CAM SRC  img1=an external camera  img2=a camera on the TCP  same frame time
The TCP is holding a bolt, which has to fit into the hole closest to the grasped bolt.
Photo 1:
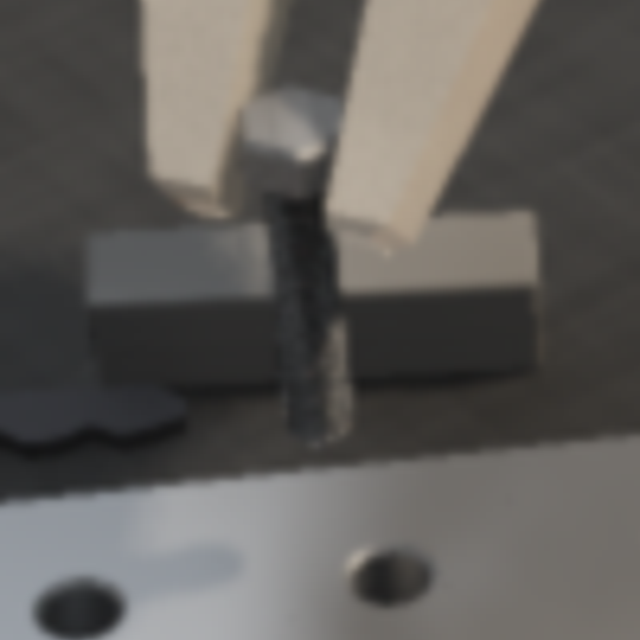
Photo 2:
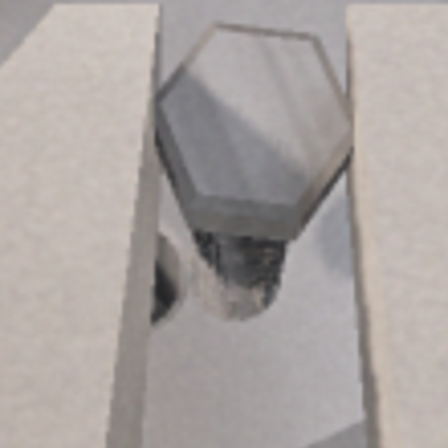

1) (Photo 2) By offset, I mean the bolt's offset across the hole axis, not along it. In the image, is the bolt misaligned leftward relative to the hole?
No
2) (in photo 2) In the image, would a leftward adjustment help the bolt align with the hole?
Yes
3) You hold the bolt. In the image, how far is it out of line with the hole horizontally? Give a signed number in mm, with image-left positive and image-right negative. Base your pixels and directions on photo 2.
-7 mm
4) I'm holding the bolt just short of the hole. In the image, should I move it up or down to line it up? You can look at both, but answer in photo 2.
up
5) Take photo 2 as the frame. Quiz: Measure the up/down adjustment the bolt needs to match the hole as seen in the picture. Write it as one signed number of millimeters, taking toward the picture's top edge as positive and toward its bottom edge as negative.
+3 mm
